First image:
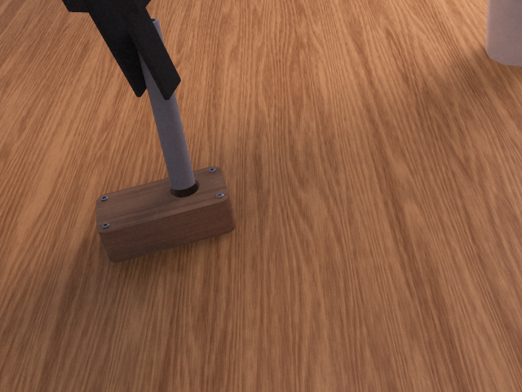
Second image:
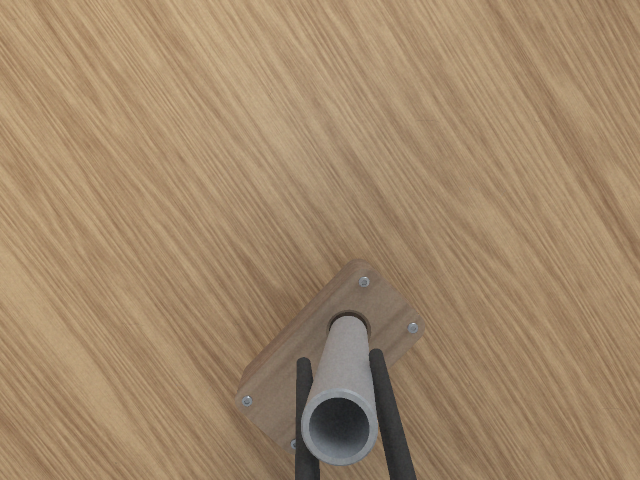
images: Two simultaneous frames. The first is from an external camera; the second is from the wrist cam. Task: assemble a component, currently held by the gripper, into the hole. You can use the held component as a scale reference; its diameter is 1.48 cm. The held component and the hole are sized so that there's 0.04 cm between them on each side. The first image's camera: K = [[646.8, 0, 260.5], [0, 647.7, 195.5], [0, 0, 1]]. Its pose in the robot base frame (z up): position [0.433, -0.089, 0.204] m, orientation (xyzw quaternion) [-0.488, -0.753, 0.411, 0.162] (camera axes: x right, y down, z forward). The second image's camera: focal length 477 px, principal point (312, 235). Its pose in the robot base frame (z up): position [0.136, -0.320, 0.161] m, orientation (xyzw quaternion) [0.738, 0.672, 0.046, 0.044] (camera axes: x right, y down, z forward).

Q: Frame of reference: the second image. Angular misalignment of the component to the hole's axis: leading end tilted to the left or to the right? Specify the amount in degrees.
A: 3° right

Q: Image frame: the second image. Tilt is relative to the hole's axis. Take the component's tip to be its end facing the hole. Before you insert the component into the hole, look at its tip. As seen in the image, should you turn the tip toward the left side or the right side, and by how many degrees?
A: The left side, 3 degrees

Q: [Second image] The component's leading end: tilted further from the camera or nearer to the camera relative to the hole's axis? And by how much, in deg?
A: 10° further
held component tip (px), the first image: (183, 184)
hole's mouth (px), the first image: (184, 187)
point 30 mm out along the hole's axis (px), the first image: (172, 147)
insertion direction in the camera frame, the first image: [0.16, 0.78, 0.61]
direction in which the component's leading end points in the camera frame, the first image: [0.15, 0.88, 0.46]
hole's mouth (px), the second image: (348, 331)
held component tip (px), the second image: (348, 334)
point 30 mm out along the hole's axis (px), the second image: (356, 360)
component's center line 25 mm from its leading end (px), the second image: (347, 347)
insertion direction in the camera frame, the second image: [-0.01, -0.13, 0.99]
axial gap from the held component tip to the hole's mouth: 2.9 mm
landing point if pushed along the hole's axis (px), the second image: (347, 332)
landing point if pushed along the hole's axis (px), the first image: (184, 188)
